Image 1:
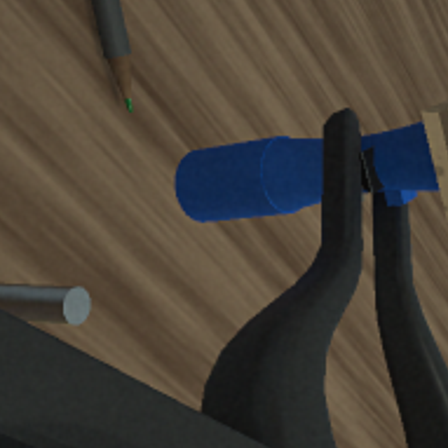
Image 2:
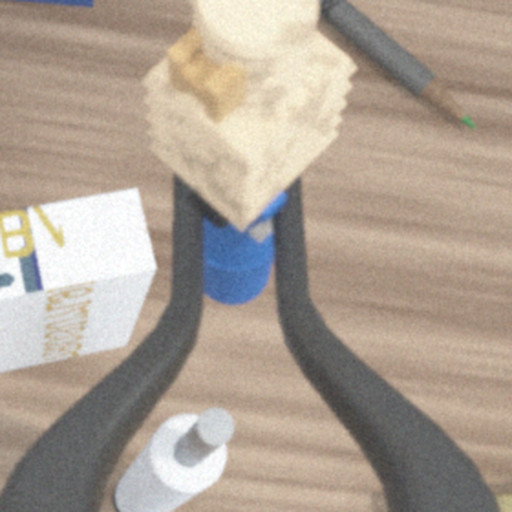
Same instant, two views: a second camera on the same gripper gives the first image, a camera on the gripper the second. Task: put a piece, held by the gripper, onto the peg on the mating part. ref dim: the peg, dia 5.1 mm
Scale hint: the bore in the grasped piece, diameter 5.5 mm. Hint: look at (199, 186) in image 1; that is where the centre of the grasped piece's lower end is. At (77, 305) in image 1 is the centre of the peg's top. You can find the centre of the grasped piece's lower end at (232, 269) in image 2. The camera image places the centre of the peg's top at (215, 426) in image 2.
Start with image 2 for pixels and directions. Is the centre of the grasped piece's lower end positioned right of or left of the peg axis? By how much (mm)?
0.1 mm left

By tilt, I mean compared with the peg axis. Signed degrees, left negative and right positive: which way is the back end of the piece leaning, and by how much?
-9°

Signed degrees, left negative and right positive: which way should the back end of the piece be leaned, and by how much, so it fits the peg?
+9°

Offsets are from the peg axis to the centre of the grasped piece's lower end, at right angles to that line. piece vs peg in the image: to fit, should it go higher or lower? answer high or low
low
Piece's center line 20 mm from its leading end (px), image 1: (315, 170)
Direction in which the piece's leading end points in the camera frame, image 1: [-0.79, 0.11, 0.60]
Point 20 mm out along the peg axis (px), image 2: (243, 400)
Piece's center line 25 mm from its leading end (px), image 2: (238, 200)
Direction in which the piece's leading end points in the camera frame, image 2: [0.00, 0.37, 0.93]
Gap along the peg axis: 13.7 mm
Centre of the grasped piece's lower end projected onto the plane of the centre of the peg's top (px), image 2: (214, 297)
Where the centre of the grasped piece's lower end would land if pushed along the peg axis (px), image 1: (122, 187)

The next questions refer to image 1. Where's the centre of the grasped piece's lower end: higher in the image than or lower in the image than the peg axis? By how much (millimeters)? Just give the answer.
16.3 mm higher

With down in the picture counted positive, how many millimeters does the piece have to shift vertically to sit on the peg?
16.3 mm
